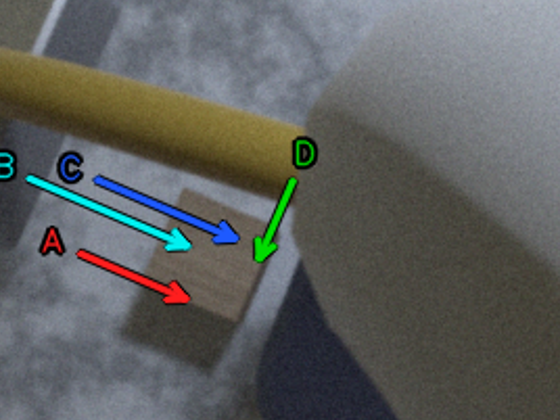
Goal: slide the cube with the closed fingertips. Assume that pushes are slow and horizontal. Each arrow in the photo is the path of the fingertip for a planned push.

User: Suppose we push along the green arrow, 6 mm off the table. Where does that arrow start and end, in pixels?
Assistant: From [292, 181] to [259, 258]

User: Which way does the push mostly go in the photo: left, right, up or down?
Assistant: down

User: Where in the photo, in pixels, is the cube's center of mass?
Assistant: [213, 257]

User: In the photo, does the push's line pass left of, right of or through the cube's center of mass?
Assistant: Right of it

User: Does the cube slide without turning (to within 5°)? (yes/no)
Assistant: no
